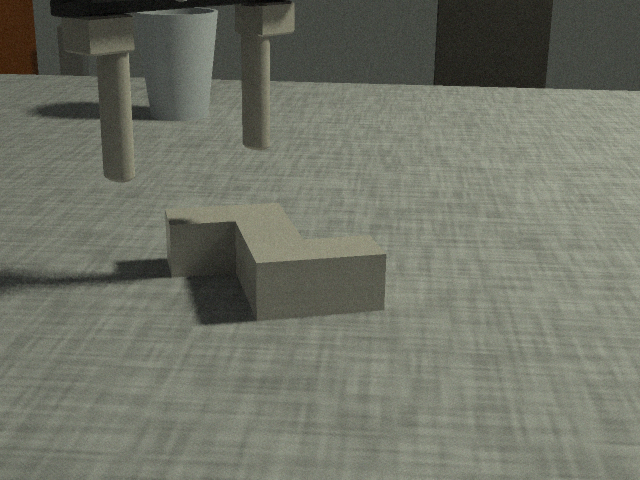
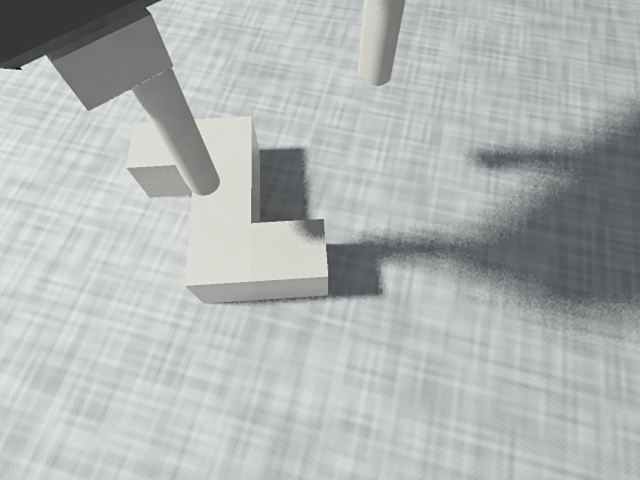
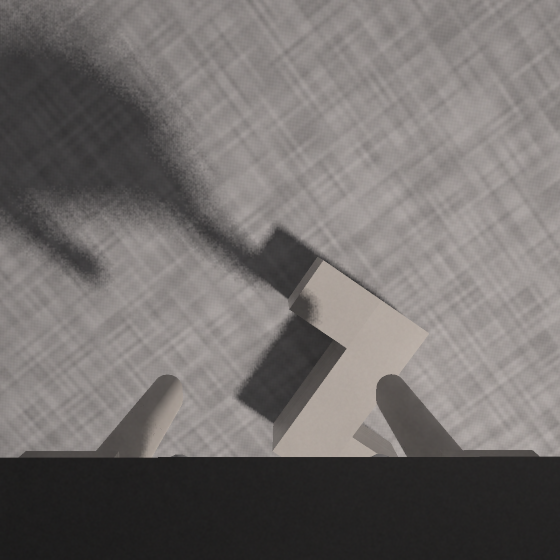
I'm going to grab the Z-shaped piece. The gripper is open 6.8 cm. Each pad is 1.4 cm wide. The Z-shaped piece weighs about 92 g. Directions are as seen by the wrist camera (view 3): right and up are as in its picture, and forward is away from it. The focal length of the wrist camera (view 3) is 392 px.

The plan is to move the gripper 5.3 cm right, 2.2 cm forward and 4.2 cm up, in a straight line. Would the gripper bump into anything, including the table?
No
